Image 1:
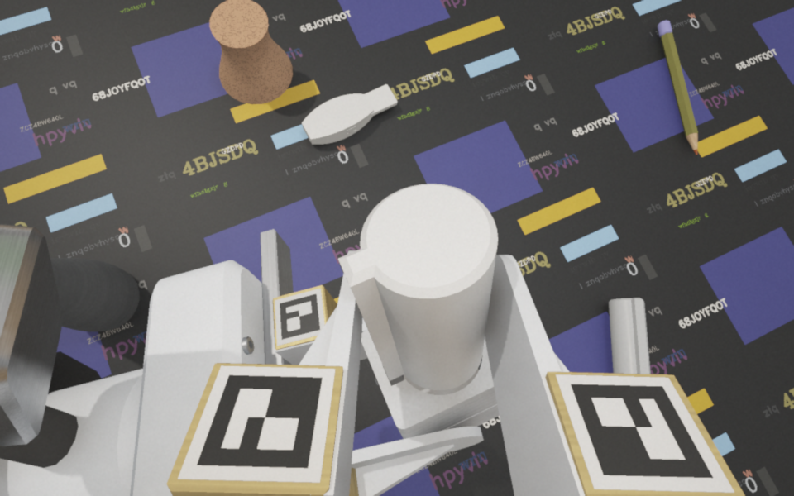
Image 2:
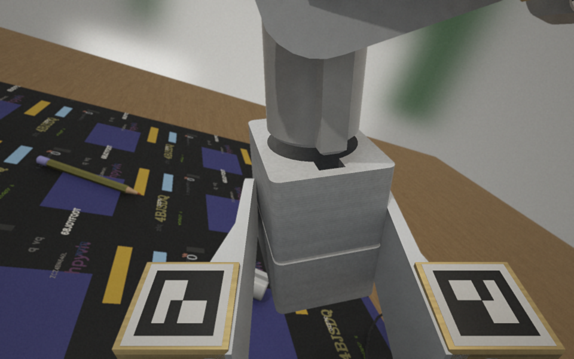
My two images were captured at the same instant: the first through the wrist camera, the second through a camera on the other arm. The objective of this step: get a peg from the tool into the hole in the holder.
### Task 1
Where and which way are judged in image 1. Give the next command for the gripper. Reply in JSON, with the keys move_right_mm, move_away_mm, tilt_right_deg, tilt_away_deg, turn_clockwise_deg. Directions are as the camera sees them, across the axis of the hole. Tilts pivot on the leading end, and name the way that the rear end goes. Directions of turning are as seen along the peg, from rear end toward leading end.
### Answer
{"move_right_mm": 0.0, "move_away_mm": 0.0, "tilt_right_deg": 0, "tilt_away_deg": 0, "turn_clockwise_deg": 0}
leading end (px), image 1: (438, 347)
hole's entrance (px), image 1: (438, 351)
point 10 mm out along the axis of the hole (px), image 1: (437, 336)
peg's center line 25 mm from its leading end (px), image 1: (434, 304)
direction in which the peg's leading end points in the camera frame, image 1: [0.12, 0.53, 0.84]
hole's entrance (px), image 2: (312, 140)
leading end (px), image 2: (312, 130)
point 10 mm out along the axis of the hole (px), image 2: (313, 100)
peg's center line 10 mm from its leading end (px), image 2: (313, 88)
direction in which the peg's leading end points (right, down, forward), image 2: [0.02, 0.85, 0.52]
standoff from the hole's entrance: 2.7 mm
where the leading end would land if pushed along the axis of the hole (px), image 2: (312, 140)
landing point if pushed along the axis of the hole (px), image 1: (438, 351)
